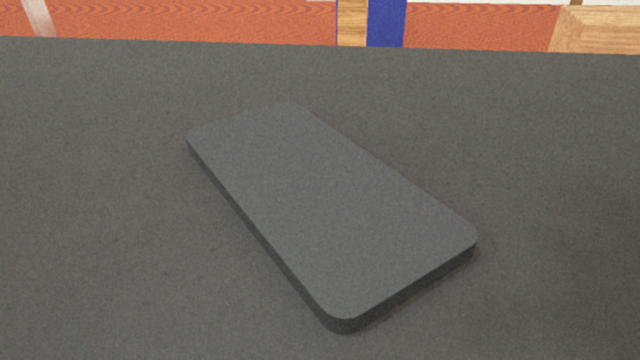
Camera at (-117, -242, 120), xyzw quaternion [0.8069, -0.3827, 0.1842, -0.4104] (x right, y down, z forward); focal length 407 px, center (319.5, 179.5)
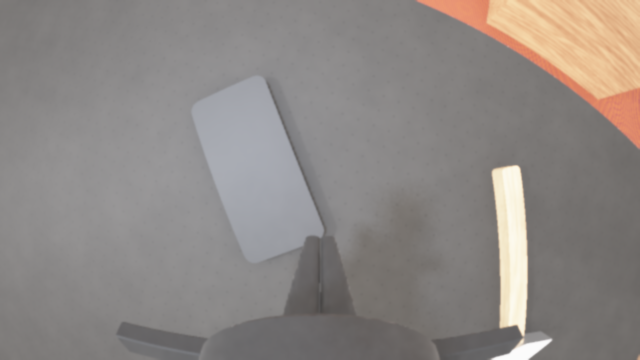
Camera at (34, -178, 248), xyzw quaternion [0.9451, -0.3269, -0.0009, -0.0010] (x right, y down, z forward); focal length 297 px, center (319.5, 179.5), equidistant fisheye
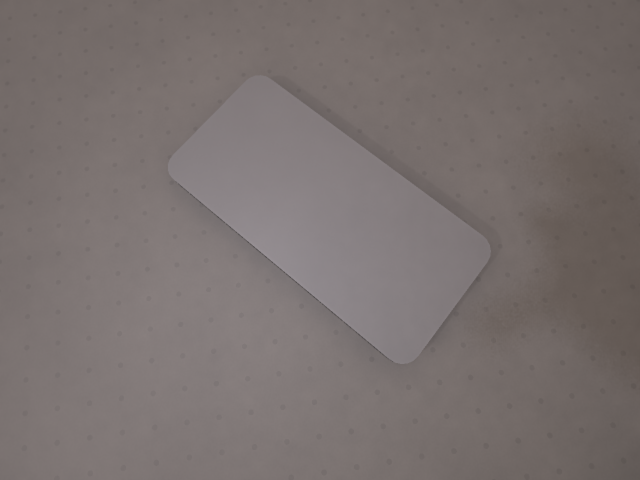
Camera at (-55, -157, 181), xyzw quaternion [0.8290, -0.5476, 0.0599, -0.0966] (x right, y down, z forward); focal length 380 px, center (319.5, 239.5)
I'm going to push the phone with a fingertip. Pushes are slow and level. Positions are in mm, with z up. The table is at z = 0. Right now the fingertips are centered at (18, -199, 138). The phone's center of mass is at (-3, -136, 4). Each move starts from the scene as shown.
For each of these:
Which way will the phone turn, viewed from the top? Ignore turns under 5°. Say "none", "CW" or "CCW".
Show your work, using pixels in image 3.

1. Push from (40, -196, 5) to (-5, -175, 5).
Center of mass: (324, 209)
Path: (469, 178) to (396, 243)
Looking along the push, its line passes 35 mm left of the center of mass.
Pushing on the left turns it clockwise.
Answer: CW

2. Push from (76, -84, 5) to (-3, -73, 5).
Center of mass: (324, 209)
Path: (292, 43) to (208, 162)
Looking along the push, its line passes 63 mm right of the center of mass.
Pushing on the right turns it counterclockwise.
Answer: CCW

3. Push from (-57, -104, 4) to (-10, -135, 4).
Center of mass: (324, 209)
Path: (215, 284) to (316, 221)
Looking along the push, its line passes 3 mm right of the center of mass.
That leaves almost no lever to turn it.
Answer: none
